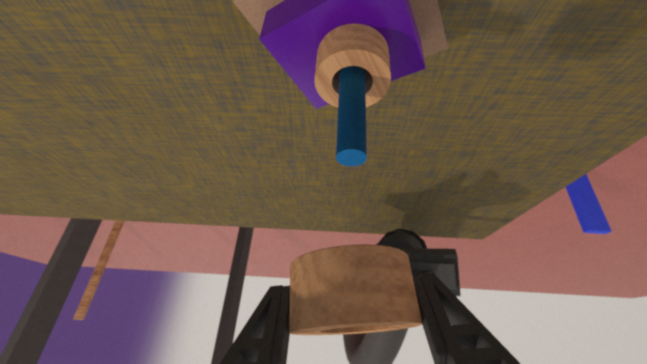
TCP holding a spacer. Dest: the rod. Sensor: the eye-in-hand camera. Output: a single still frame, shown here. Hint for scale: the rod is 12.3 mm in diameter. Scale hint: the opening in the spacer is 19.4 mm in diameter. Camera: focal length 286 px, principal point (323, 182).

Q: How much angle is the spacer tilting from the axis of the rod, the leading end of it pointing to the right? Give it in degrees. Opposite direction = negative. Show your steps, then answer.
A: Leading end at (348, 263)
10 mm back along its center line: (351, 298)
If it were straight, that would be at (348, 298)
The difference has a component of 4.0 px to the right
At about 3.48 px/mm, that's 4.0 / 3.48 = 1.1 mm
Its back end leans asin(1.1 / 10) = 6° that way, so its leading end points to the left
Final answer: -6
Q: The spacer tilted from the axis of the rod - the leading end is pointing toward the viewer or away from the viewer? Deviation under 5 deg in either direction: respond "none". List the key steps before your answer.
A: If it were straight, the spacer would be seen about 77° from end-on
It's seen about 75° from end-on
Its back end leans 77 - 75 = 2° toward the viewer, so its leading end points away from the viewer
Final answer: none
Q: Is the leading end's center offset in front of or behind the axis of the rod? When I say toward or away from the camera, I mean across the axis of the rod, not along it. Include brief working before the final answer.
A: Leading end at (348, 263), rod at (351, 158)
Gap along the axis ≈ 43.5 mm
Pushed straight on, it lands at (350, 147)
Its miss has a component of 10.6 px toward the viewer
Scale that way ≈ 1.47 px/mm
Offset = 10.6 / 1.47 = 7.2 mm
Final answer: in front
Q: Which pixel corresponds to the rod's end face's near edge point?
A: (351, 149)
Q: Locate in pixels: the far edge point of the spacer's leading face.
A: (348, 277)
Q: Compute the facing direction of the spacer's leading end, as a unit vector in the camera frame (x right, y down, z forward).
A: [-0.05, -0.85, 0.52]
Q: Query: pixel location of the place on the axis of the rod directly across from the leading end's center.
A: (349, 269)
